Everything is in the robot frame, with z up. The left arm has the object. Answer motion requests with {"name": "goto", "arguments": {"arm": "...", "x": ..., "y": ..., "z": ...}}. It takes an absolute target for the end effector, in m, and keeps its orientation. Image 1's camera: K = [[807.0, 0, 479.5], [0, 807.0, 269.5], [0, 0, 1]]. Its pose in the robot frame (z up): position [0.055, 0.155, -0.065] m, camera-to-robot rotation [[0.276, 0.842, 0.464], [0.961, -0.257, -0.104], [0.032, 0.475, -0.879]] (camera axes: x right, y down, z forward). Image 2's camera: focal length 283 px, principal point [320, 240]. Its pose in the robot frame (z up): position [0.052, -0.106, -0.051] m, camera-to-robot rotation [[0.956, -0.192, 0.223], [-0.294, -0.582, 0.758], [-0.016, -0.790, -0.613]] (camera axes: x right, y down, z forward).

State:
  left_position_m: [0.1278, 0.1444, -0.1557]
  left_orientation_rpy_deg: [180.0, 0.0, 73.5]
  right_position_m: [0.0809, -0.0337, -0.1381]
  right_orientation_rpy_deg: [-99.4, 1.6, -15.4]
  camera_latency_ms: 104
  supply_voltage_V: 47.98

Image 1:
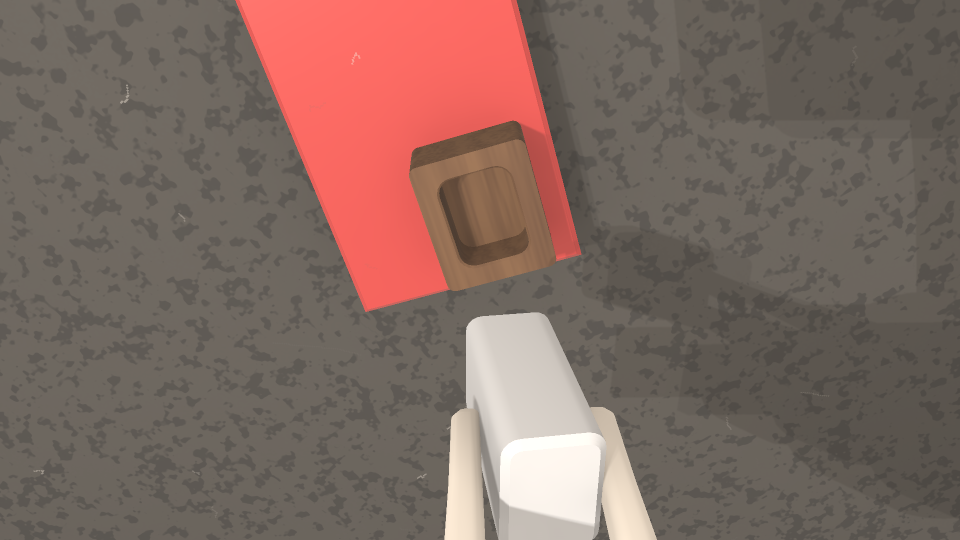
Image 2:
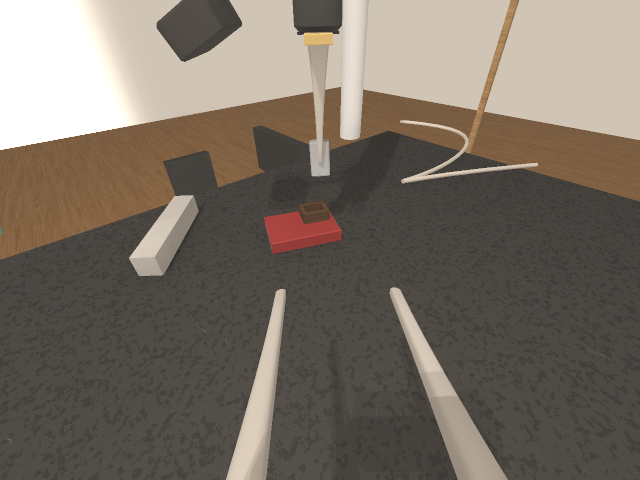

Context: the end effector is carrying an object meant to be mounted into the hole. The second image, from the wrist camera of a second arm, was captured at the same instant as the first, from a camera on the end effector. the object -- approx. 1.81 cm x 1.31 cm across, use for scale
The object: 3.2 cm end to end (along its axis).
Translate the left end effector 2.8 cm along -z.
{"name": "goto", "arguments": {"arm": "left", "x": 0.1278, "y": 0.1444, "z": -0.1837}}
